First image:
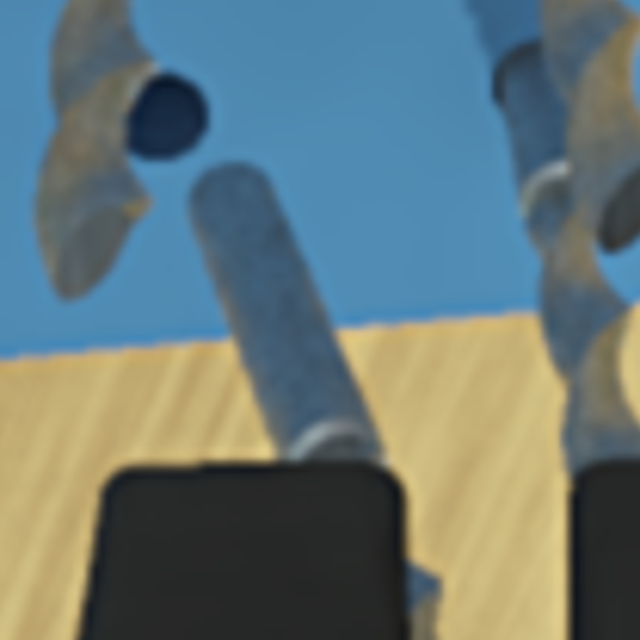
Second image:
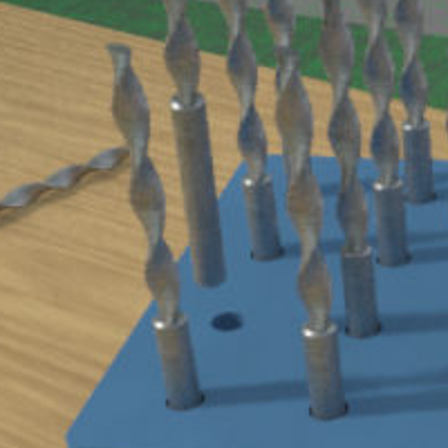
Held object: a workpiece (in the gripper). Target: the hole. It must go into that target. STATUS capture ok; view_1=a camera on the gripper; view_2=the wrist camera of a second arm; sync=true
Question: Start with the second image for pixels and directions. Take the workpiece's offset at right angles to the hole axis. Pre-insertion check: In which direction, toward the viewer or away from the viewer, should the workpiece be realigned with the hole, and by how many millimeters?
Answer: Away from the viewer, 3.3 mm
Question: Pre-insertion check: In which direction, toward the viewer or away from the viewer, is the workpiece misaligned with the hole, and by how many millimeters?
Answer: Toward the viewer, 3.3 mm
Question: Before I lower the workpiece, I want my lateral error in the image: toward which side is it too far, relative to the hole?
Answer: The left.
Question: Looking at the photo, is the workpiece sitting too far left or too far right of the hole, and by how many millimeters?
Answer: Too far left, 1.6 mm
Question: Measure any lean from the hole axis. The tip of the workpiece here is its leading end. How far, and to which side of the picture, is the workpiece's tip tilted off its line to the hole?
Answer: 2° to the left
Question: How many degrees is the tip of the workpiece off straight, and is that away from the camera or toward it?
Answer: 10°, away from the camera
